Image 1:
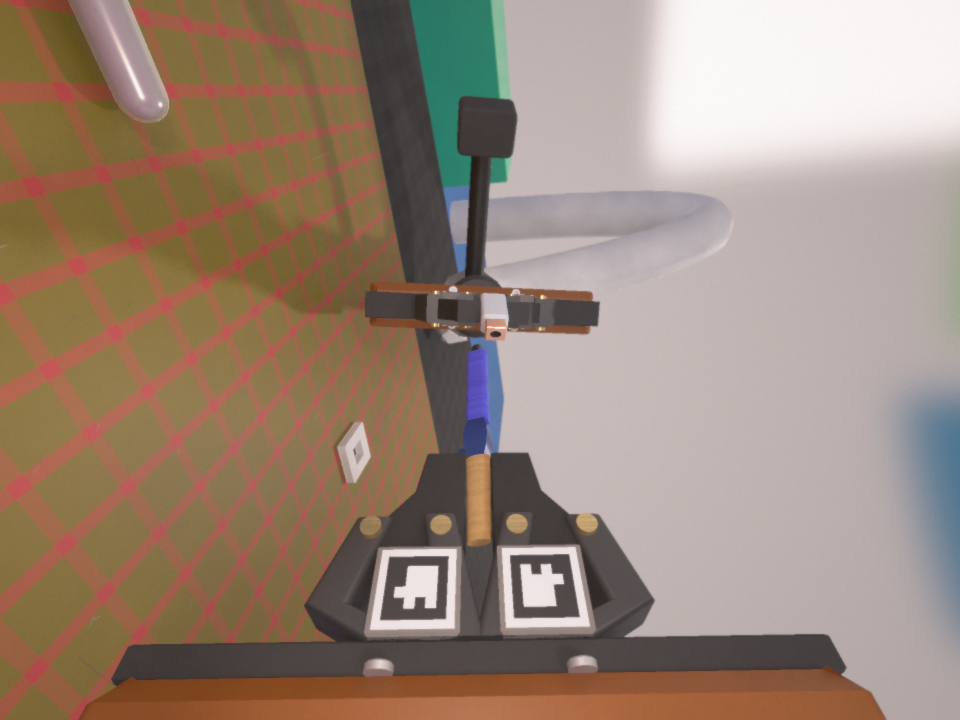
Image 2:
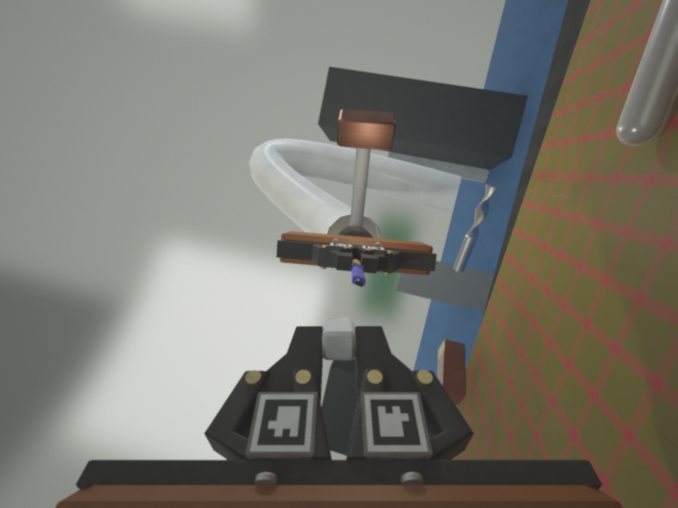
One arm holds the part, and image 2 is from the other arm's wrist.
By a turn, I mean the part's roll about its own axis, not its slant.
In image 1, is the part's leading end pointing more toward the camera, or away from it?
away
